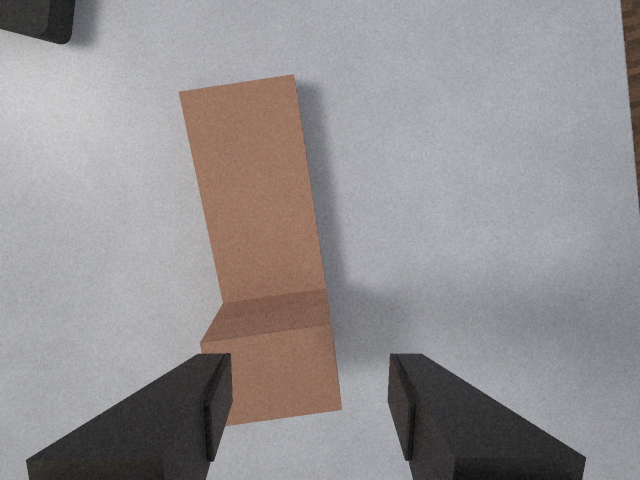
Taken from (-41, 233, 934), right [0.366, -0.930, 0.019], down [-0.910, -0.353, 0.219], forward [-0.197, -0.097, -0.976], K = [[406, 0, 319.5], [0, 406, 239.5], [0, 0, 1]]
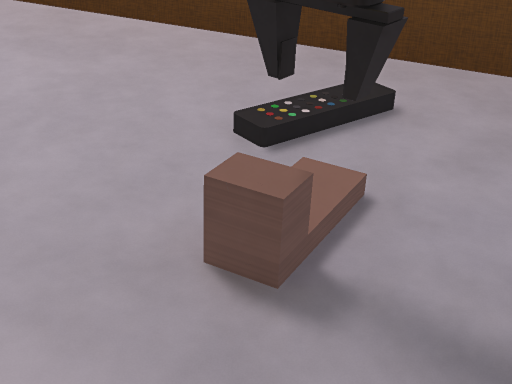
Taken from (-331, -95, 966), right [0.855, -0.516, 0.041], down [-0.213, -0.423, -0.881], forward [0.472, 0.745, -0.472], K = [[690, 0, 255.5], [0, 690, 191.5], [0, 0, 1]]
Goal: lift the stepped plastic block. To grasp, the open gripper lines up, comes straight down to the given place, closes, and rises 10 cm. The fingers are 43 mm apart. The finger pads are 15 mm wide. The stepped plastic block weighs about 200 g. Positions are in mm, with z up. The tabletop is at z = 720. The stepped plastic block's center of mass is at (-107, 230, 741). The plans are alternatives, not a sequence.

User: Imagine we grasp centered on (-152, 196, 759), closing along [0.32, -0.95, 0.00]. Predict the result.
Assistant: A finger hits the stepped plastic block on the way in.

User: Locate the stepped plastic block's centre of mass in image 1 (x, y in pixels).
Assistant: (269, 277)

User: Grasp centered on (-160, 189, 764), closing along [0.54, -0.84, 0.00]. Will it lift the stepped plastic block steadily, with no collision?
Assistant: No.
